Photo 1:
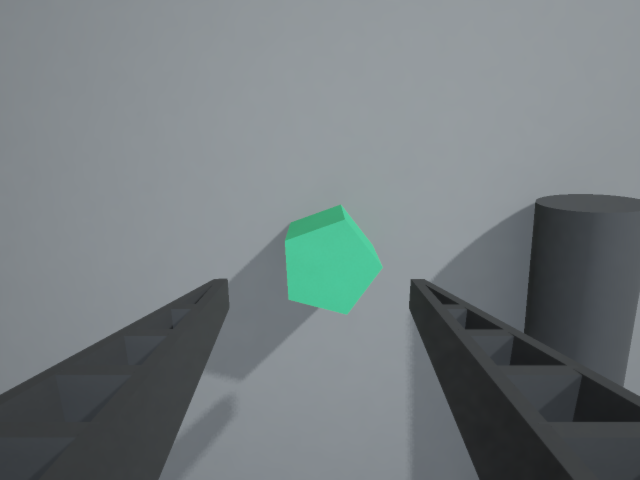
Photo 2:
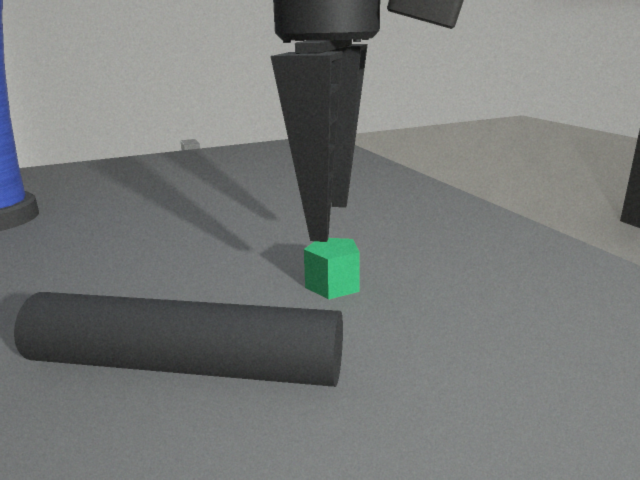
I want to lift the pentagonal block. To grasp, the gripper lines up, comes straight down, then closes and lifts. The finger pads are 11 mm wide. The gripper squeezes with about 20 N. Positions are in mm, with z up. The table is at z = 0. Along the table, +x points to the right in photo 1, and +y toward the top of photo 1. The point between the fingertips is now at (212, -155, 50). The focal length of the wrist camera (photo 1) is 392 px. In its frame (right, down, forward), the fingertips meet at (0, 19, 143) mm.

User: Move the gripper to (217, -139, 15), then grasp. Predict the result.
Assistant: It's held firmly, and lifts cleanly.

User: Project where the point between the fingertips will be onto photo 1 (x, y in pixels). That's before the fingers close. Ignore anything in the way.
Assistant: (330, 227)
